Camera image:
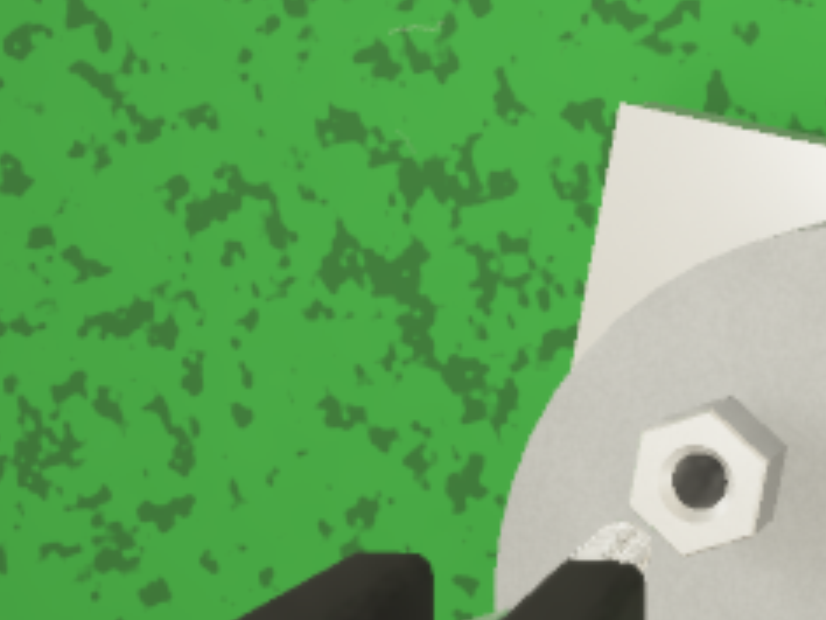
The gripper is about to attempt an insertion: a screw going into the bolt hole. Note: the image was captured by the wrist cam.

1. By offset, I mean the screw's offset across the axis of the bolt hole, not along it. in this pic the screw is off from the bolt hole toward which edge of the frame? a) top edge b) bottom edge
b
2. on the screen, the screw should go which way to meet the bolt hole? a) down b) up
b
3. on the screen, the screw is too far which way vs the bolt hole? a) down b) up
a
